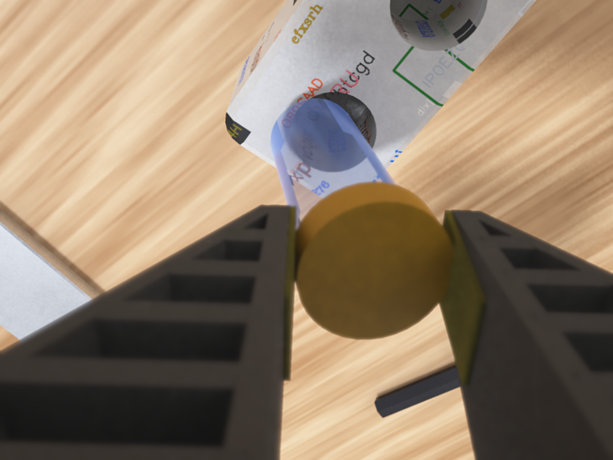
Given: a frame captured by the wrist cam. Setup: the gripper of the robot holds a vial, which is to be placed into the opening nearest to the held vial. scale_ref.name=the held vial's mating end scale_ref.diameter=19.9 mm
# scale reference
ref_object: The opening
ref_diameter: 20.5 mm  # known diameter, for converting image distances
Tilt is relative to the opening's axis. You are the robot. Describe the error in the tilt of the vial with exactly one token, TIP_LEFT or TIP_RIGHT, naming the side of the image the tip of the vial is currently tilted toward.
TIP_LEFT
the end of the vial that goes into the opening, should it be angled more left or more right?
right
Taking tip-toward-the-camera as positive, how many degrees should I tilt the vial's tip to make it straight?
4.0 degrees
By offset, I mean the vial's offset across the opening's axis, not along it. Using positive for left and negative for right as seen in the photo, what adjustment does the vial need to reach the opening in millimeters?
-5 mm
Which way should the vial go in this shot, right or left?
It should go right.
